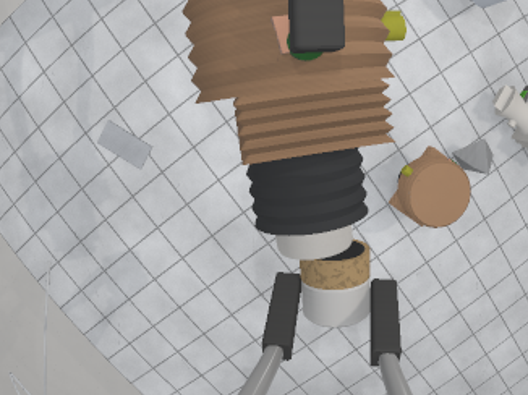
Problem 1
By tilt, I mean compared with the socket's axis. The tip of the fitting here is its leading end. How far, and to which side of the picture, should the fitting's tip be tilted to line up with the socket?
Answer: 5° to the left
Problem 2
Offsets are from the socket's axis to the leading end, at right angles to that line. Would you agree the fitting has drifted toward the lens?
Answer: Yes
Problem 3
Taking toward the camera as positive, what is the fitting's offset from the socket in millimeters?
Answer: 28.5 mm
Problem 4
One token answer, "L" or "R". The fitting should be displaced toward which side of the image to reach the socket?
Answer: R
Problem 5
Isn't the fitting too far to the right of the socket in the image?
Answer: No
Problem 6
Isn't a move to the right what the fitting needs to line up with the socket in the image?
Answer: Yes
